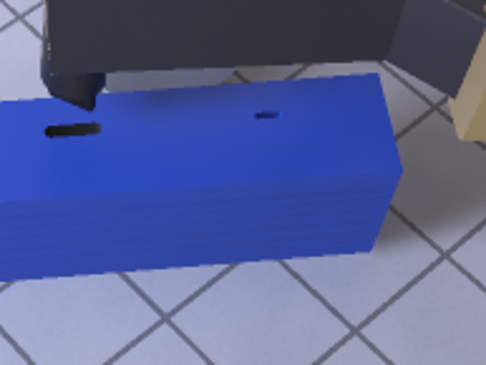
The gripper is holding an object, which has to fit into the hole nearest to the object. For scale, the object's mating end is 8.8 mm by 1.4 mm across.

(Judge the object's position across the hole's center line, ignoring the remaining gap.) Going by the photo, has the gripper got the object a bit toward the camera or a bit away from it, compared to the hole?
A bit away from the camera, 2 mm.
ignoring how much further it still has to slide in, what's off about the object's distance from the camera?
it's too far
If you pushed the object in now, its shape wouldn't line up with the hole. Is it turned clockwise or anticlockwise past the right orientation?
It's turned clockwise past it.
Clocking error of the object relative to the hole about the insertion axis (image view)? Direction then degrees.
CW 31 deg
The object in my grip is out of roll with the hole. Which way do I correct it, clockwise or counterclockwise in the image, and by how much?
Counterclockwise, by 31°.
